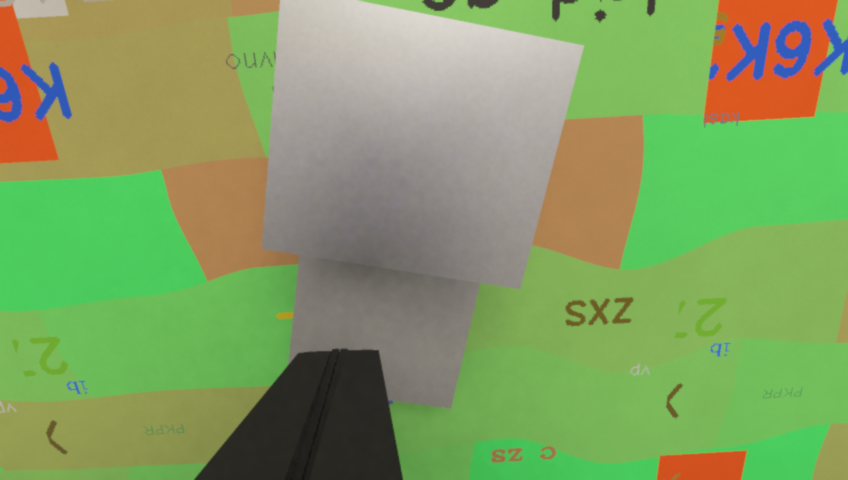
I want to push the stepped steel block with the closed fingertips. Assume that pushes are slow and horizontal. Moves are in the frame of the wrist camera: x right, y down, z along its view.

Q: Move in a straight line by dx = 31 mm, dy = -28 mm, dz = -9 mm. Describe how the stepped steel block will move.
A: It slides, and turns counterclockwise by about 15° (seen from above).
